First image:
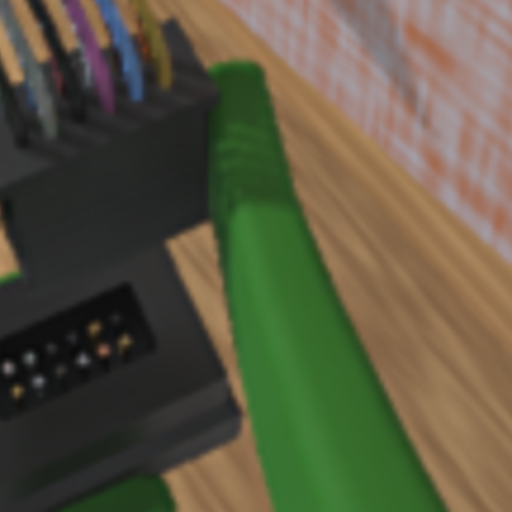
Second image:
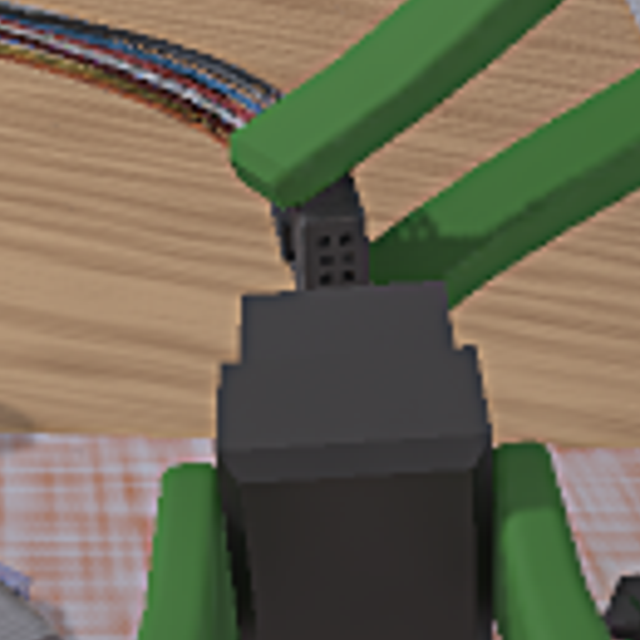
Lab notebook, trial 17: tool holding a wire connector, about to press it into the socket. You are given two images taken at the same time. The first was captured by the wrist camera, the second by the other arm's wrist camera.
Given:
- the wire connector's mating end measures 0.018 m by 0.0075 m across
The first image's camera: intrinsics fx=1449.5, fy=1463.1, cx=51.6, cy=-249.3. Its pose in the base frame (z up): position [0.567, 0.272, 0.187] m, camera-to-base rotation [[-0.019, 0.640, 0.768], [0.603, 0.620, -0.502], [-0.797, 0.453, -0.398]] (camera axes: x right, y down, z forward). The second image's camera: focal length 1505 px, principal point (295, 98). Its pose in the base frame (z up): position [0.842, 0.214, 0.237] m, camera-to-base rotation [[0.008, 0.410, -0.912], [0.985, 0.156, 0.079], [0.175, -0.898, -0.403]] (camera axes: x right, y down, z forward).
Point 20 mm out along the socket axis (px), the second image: (342, 286)
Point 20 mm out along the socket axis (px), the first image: (56, 287)

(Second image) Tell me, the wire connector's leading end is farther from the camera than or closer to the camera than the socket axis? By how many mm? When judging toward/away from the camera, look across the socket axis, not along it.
Farther, 5.9 mm

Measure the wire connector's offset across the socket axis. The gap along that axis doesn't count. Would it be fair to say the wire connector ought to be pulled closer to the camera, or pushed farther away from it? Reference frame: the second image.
pulled

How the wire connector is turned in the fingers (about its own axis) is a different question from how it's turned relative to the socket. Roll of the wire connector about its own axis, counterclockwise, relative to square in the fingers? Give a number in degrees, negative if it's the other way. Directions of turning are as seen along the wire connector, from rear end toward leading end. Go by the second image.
20
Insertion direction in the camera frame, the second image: [0.01, 0.48, -0.88]
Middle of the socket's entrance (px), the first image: (66, 350)
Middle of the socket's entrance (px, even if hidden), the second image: (351, 411)
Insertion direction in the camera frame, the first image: [0.06, 0.62, 0.79]
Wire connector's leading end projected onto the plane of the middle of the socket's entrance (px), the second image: (349, 458)
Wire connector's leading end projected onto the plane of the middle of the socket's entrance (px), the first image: (115, 322)
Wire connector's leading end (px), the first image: (109, 226)
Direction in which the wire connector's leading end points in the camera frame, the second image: [0.14, 0.47, -0.87]
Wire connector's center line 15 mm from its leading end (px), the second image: (318, 215)
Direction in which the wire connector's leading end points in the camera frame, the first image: [0.10, 0.70, 0.71]
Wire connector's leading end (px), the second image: (338, 286)
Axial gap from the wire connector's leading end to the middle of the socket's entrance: 28.1 mm

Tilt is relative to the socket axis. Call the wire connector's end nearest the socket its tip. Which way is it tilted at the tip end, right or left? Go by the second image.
right

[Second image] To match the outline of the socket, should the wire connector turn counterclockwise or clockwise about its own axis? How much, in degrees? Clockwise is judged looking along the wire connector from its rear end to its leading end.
0°

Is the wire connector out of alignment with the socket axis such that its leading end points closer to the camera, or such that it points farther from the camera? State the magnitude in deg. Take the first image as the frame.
Closer, 7°

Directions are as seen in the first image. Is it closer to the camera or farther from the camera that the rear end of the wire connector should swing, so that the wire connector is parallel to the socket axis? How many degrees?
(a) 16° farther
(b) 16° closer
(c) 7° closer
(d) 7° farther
c
